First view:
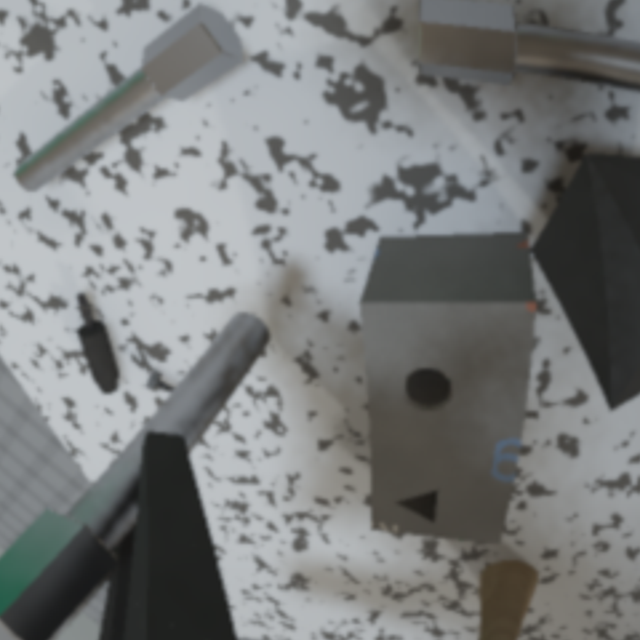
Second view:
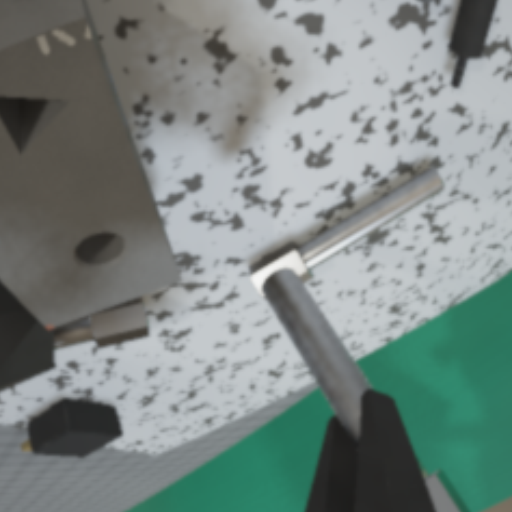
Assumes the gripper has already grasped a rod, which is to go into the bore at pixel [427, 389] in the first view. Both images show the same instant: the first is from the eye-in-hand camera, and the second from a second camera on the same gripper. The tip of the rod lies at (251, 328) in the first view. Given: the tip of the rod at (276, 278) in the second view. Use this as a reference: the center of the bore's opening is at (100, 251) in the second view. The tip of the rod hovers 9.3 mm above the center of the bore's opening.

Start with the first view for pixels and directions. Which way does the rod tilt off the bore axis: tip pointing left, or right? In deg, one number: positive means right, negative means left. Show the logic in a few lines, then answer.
Tip at (251, 328)
50 mm back along its center line: (117, 499)
If it were straight, that would be at (141, 502)
The difference has a component of 26.4 px left
At about 5.82 px/mm, that's 26.4 / 5.82 = 4.5 mm
Its rear end leans asin(4.5 / 50) = 5° that way, so its tip points right
So: 5

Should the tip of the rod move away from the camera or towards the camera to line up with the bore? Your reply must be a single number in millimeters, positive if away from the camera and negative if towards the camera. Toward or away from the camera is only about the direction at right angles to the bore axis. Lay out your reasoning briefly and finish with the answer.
The first view: tip at (251, 328), bore at (427, 389)
The second view: tip at (276, 278), bore at (100, 251)
Let g be the gap along the axis, d the offset away from the first view's camera, and s the offset to the right in the first view
s ≈ -42.3 mm
In the first view it looks -6.2 mm out along the axis: 0.65 g + 0.74 d + 0.17 s = -6.2
In the second view it looks 16.0 mm out along the axis: 0.79 g - 0.61 d - 0.11 s = 16.0
Solving: g = 9.2 mm, d = -6.7 mm
So: 6.7

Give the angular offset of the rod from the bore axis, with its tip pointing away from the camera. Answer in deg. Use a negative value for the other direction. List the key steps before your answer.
Tip at (251, 328)
50 mm back along its center line: (117, 499)
If it were straight, that would be at (141, 502)
The difference has a component of 10.3 px away from the camera
At about 3.23 px/mm, that's 10.3 / 3.23 = 3.2 mm
Its rear end leans asin(3.2 / 50) = 4° that way, so its tip points towards the camera
So: -4
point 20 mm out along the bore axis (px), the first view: (413, 454)
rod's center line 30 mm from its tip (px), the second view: (338, 376)
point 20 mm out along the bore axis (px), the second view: (119, 328)
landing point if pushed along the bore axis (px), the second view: (262, 249)
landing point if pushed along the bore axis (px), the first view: (264, 305)

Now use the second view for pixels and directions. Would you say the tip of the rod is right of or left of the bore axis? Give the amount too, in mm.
right, 36.7 mm

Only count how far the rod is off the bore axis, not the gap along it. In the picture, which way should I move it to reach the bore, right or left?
left
